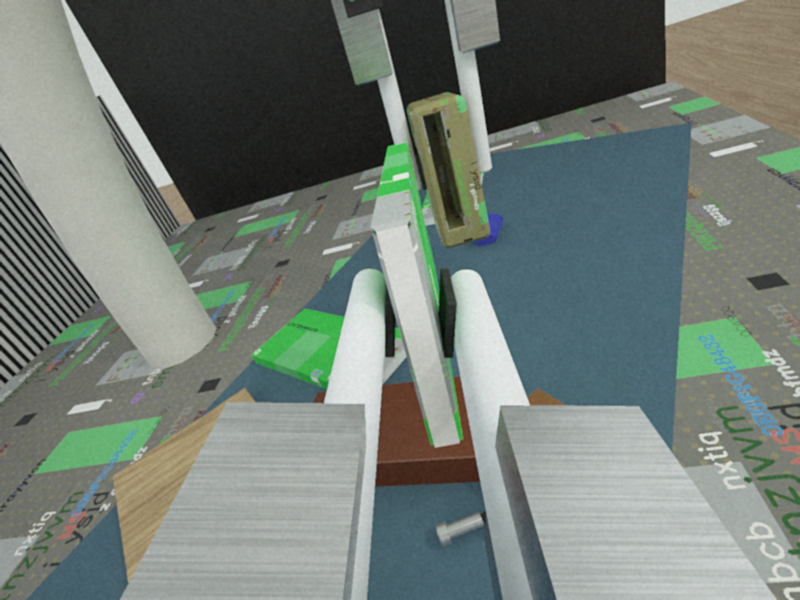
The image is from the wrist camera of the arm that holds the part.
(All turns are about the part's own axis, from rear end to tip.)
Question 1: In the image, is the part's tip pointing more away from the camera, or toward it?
Away

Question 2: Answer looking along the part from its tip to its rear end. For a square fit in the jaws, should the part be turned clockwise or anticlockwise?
Anticlockwise

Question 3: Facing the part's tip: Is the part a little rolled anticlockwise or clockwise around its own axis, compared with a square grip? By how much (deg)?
14 degrees clockwise

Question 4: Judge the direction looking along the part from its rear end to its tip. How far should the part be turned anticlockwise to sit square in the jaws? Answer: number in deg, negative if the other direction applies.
-14

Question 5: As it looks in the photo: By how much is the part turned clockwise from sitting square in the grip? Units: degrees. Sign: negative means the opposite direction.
-14
